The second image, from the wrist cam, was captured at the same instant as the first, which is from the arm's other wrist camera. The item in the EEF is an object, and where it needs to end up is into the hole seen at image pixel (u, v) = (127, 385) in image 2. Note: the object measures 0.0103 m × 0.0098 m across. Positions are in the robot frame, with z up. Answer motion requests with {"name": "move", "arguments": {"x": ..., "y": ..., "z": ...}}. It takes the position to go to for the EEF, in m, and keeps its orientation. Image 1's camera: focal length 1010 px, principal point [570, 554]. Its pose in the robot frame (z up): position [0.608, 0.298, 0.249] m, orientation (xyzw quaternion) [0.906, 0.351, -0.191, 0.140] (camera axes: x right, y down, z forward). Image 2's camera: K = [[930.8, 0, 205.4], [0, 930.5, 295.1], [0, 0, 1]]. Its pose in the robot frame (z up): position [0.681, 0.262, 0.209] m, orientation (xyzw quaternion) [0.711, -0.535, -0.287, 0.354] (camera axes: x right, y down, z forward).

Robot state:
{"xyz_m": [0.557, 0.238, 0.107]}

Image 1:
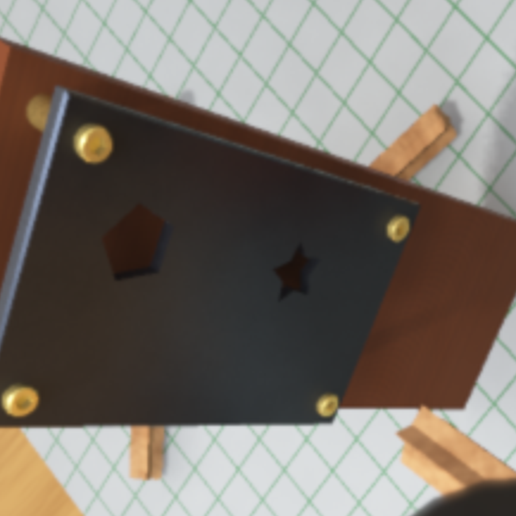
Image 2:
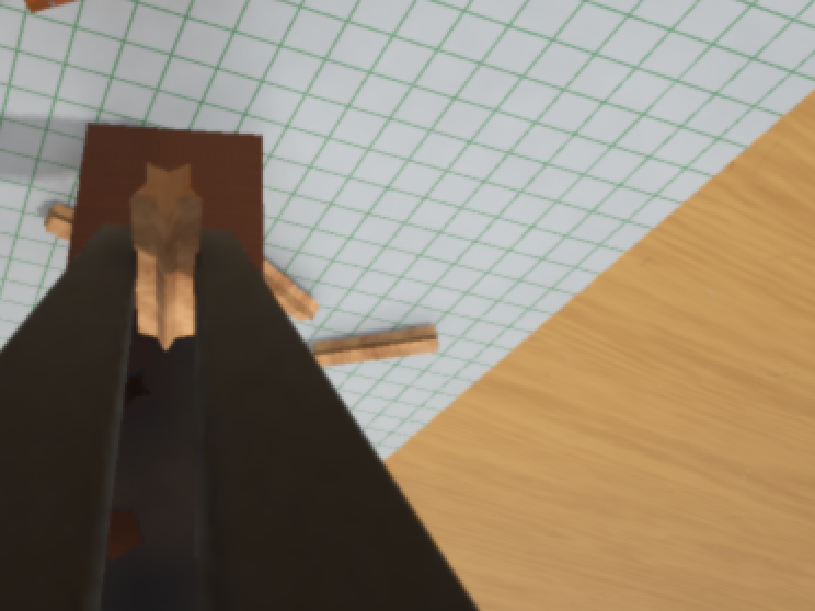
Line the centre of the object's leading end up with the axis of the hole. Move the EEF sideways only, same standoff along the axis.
{"name": "move", "arguments": {"x": 0.555, "y": 0.246, "z": 0.095}}
